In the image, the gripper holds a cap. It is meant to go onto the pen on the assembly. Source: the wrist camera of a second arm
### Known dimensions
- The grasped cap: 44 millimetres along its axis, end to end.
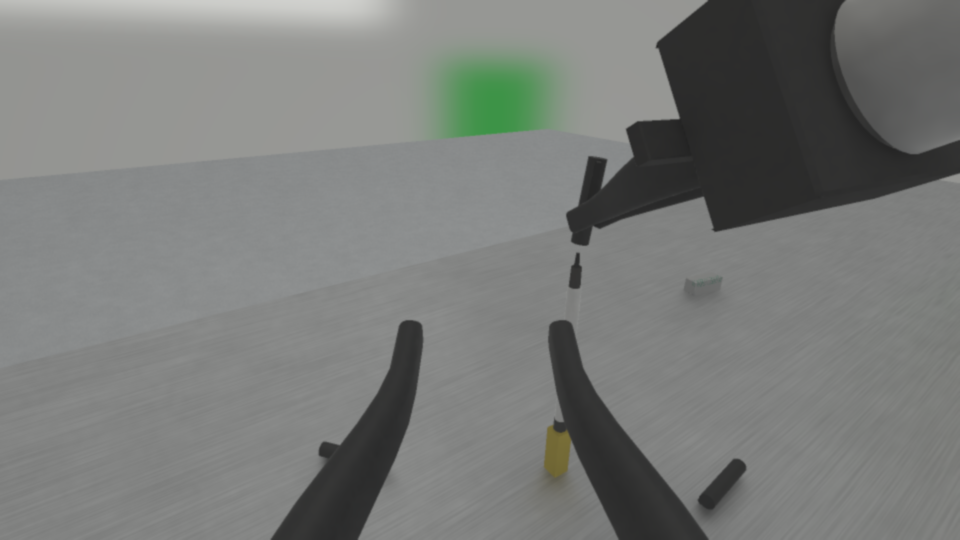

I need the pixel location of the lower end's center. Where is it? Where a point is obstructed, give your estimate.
[579, 243]
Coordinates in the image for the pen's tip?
[578, 252]
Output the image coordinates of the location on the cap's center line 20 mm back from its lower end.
[587, 205]
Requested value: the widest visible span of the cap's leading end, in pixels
19 px
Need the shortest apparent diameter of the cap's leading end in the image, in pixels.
5 px
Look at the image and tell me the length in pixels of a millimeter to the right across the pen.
1.9
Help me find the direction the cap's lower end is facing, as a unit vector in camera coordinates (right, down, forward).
[-0.14, 0.93, 0.33]
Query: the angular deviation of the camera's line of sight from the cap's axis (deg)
76°
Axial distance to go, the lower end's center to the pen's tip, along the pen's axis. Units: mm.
5.9 mm
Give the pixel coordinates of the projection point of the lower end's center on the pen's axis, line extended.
[579, 242]
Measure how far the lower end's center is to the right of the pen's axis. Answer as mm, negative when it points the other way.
0.3
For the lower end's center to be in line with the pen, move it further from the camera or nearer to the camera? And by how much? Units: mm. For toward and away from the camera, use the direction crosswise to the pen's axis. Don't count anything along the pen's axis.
further, 1.4 mm
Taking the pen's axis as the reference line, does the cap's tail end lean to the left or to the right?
right
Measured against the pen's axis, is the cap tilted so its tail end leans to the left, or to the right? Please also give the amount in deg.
right, 6°
